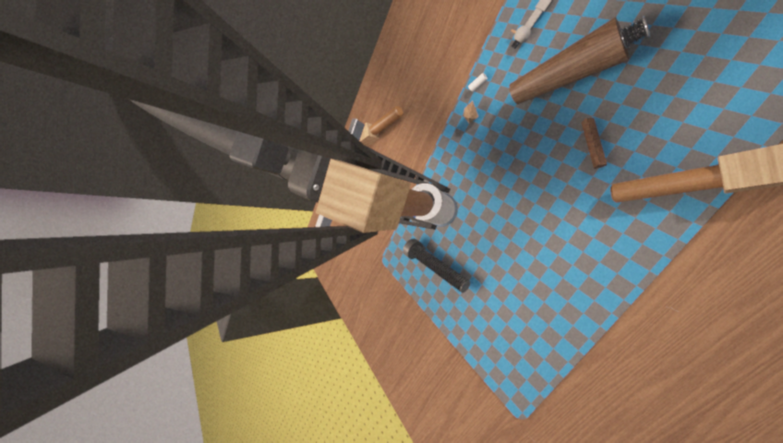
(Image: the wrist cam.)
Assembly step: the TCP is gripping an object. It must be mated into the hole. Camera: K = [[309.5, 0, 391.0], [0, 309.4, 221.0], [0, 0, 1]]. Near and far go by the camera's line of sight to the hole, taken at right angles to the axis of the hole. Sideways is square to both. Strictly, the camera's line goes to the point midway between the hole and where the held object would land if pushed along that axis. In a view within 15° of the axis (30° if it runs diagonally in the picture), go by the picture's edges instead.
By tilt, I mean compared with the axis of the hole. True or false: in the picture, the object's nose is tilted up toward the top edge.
True

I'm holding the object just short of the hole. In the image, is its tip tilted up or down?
Up

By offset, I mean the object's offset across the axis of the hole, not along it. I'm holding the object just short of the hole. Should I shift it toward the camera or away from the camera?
I should shift it away from the camera.

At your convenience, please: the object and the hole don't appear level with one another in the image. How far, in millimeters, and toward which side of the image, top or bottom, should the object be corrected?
Toward the top, 1.9 mm

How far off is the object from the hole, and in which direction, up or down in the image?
1.9 mm down
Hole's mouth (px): (423, 201)
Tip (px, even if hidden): (422, 204)
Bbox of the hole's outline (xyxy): [412, 190, 434, 213]
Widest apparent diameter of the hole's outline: 23 px
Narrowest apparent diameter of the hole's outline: 22 px
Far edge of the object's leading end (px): (413, 200)
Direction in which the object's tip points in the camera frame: [0.39, -0.01, 0.92]
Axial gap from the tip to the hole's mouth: 8.1 mm
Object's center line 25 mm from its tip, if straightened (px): (408, 198)
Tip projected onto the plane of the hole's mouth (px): (425, 206)
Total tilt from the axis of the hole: 5°
